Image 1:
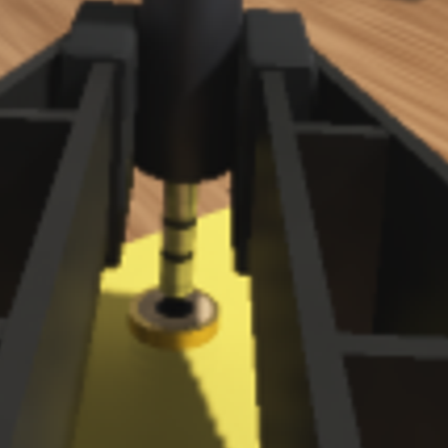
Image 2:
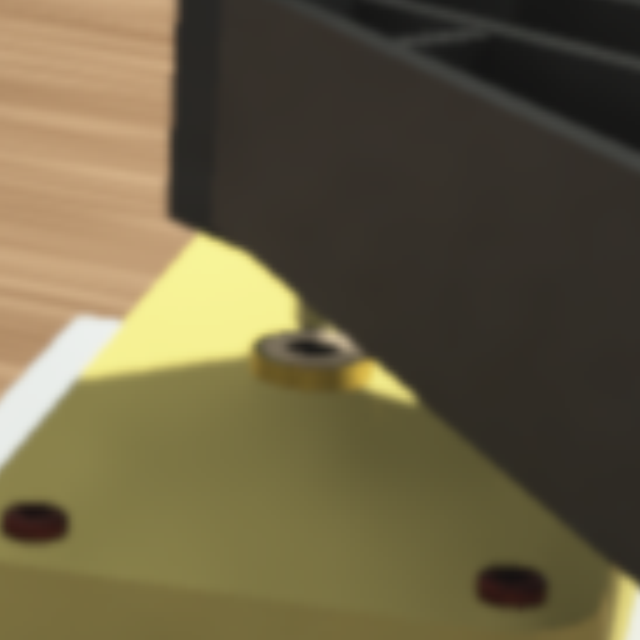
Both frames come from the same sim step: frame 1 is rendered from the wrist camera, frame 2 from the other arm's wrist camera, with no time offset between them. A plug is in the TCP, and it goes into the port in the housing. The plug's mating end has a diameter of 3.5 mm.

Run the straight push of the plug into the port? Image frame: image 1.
Yes. It's lined up and straight, so slide it straight in.
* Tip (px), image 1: (175, 293)
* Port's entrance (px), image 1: (174, 307)
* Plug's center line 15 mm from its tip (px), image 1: (183, 152)
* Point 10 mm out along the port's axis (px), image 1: (179, 215)
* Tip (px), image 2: (314, 327)
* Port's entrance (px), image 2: (312, 348)
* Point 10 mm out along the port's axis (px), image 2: (321, 219)
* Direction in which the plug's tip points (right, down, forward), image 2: [-0.02, 0.92, 0.39]
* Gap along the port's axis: 1.7 mm
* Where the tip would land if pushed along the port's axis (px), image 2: (313, 348)
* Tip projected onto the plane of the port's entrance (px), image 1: (174, 308)
